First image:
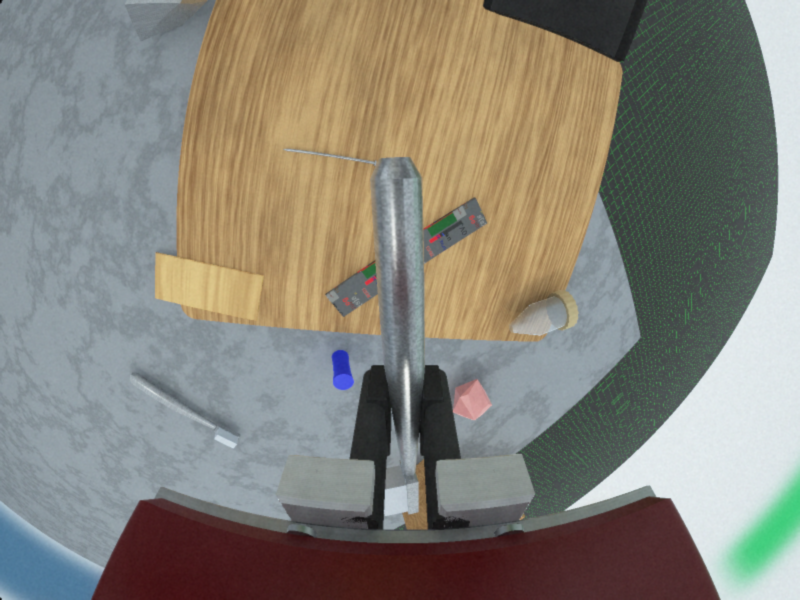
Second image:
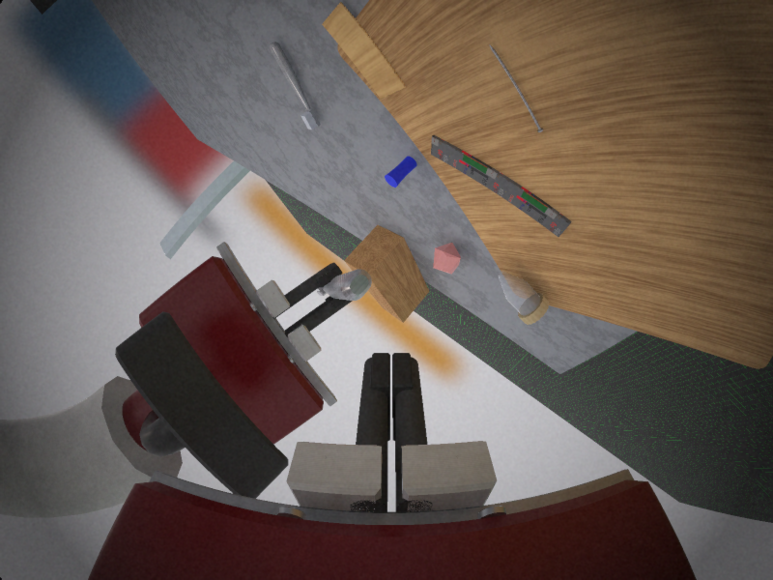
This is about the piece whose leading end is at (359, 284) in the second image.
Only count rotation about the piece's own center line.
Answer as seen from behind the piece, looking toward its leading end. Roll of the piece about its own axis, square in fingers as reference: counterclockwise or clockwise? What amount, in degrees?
Clockwise, 14°
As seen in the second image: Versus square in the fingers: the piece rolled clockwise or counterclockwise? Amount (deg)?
Counterclockwise, 14°
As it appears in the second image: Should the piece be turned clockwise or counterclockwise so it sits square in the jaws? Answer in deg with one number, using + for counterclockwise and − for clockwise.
-14
